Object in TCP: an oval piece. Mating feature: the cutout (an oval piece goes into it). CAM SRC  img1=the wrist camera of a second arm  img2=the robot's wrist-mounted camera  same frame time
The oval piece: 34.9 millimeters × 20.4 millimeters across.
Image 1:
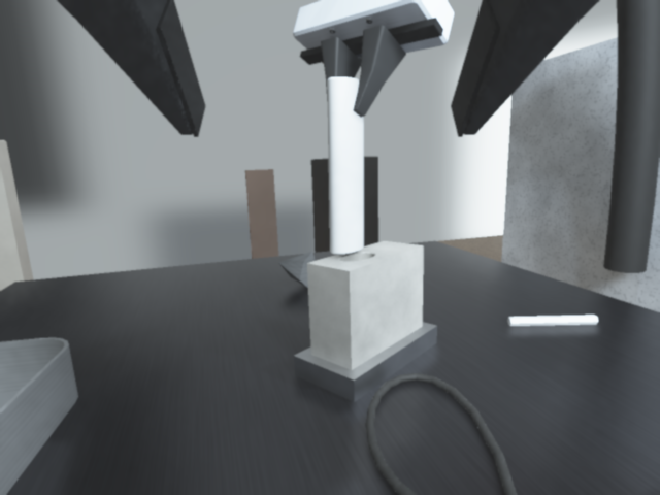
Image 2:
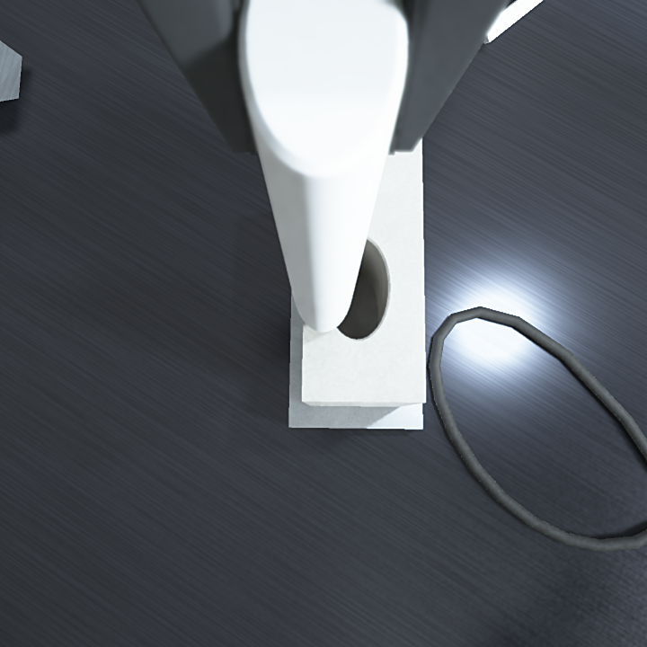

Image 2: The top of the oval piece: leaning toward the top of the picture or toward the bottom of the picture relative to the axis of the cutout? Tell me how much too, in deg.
0°

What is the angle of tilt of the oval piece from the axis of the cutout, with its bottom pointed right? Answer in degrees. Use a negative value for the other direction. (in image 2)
-1

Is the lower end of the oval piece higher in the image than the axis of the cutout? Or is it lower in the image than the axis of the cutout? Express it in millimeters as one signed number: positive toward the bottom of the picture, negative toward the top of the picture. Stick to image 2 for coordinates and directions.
-1.2

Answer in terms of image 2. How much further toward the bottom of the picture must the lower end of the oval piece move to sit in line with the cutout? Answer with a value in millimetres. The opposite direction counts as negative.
1.2
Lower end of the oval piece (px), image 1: [347, 250]
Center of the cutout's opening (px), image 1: [357, 256]
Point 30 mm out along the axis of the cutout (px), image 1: [356, 218]
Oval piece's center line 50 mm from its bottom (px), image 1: [346, 188]
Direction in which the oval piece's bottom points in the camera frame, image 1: [0.02, 0.97, 0.23]
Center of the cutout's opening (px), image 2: [356, 286]
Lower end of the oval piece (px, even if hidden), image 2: [322, 281]
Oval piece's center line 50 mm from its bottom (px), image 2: [322, 235]
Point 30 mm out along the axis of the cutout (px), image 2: [360, 264]
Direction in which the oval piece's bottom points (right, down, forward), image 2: [0.00, 0.16, 0.99]
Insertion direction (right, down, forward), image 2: [0.02, 0.16, 0.99]
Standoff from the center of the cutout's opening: 3.3 mm
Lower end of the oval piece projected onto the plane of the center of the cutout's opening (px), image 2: [322, 283]
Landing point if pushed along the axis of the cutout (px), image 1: [347, 254]
